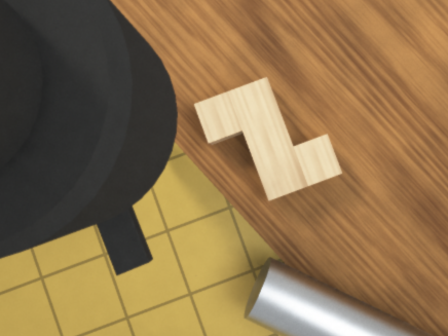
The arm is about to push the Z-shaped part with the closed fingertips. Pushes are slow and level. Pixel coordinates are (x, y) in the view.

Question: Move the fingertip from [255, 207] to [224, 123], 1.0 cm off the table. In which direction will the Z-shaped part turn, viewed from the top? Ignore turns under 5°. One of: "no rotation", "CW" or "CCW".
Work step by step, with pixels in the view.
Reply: In the view, it goes mostly up.
The center of mass is at [267, 139].
The push's line passes left of the center of mass.
Pushing up, left of the center of mass, turns it clockwise.
Answer: CW
